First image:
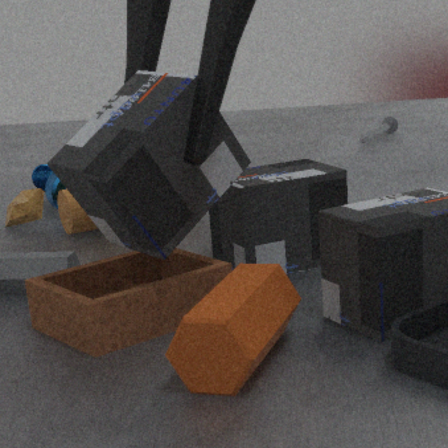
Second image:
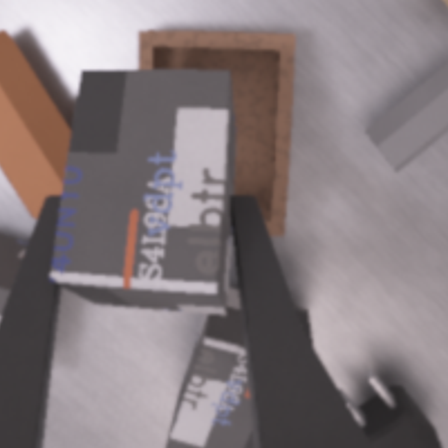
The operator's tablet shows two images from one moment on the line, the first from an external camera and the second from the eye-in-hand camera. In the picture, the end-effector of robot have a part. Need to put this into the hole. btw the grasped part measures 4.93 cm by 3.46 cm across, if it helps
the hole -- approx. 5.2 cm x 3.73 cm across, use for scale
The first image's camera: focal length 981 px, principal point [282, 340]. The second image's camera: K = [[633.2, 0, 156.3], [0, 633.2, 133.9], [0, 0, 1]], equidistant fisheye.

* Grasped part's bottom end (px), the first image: [180, 203]
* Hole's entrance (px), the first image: [128, 271]
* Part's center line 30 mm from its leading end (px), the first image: [135, 141]
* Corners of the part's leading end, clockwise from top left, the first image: [193, 153], [250, 163], [165, 259], [111, 242]
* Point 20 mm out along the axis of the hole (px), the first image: [121, 218]
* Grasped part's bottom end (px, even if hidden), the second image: [168, 219]
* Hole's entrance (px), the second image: [213, 135]
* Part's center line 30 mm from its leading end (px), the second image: [150, 186]
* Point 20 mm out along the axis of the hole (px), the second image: [207, 149]
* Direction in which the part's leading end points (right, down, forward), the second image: [0.15, 0.38, 0.91]
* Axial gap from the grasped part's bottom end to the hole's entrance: 23.0 mm
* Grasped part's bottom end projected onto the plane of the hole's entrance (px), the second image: [178, 196]
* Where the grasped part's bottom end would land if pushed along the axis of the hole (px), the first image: [186, 264]

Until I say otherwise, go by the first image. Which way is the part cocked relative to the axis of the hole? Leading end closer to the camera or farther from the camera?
Farther

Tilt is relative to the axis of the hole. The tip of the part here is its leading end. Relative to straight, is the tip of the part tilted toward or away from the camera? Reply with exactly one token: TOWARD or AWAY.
AWAY

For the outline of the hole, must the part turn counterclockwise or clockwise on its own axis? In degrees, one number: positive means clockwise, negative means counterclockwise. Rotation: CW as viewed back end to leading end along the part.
1

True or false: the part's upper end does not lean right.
true

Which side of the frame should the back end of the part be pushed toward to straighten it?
Right
